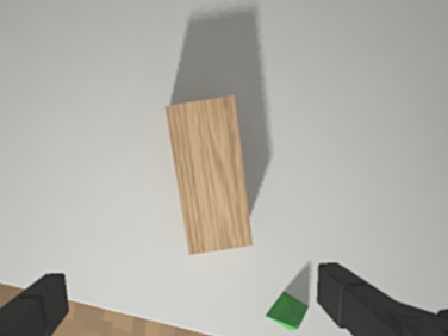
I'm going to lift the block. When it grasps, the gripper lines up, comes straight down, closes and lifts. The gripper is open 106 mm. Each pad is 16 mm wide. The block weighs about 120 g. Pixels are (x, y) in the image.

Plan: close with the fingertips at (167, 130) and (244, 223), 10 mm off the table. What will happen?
A finger hits the block on the way in.
